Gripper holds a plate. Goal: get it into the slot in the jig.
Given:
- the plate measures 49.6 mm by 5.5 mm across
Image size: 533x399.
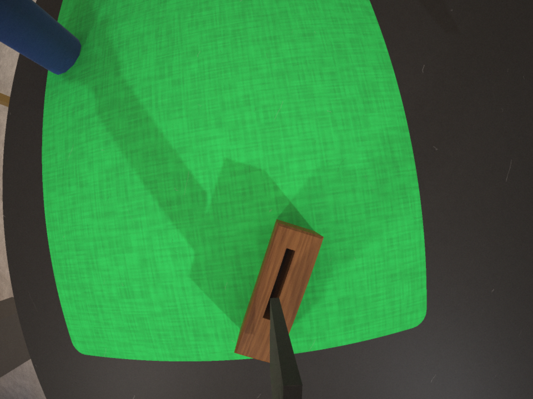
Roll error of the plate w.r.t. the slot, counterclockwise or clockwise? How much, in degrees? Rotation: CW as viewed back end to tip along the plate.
counterclockwise, 18°
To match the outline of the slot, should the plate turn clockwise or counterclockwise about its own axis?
clockwise
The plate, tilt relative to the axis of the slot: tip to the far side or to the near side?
far side
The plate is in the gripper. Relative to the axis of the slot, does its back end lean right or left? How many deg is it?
right, 3°
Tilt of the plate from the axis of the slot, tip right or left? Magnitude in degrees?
left, 3°
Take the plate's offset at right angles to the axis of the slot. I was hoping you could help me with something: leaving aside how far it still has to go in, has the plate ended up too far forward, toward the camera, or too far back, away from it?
back
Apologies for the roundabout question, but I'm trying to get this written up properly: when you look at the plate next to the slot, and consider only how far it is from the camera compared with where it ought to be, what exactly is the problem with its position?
It's too far from the camera
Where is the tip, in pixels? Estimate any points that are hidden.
[274, 335]
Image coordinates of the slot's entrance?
[278, 285]
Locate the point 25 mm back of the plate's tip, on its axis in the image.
[276, 352]
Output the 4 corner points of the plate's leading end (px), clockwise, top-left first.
[270, 297], [279, 297], [278, 368], [269, 368]
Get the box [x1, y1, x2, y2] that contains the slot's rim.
[262, 248, 295, 320]
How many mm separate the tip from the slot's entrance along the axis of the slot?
14.9 mm
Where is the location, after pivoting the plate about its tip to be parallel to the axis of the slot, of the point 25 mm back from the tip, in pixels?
[274, 354]
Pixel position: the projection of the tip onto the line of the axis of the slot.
[279, 292]
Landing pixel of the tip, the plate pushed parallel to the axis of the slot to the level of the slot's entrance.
[274, 325]
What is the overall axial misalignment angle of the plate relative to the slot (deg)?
4°
